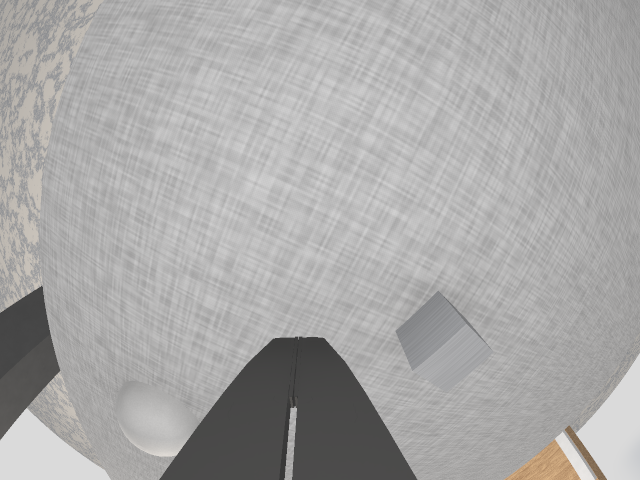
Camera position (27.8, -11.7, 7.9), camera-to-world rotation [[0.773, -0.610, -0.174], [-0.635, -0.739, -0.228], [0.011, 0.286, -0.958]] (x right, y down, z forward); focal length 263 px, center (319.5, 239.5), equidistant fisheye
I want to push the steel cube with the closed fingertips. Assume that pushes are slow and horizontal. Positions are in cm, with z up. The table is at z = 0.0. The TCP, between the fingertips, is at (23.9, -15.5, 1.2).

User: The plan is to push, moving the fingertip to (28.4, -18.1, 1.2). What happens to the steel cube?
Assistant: It slides, and turns clockwise by about 35° (seen from above).

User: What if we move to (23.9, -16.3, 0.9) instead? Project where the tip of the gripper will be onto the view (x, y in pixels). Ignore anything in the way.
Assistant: (314, 351)
